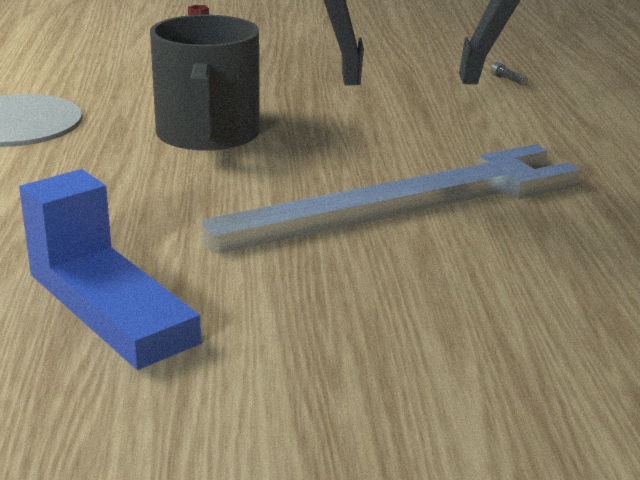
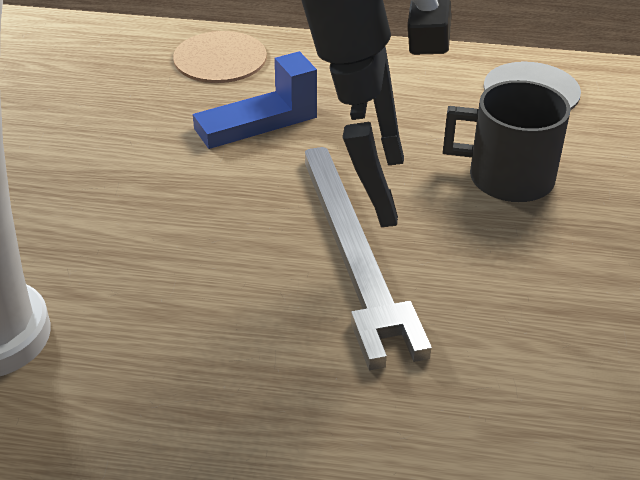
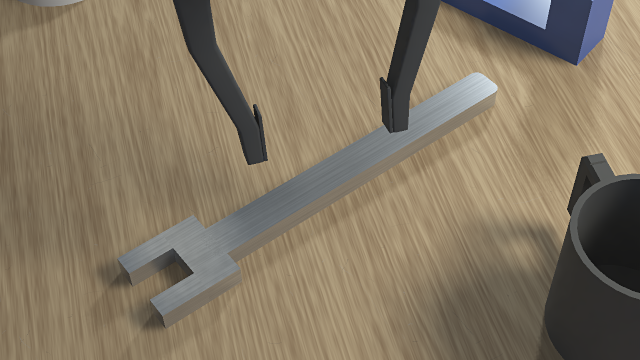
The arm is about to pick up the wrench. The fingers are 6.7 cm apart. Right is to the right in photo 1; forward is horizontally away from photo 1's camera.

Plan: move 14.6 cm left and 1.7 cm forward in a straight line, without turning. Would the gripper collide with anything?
No
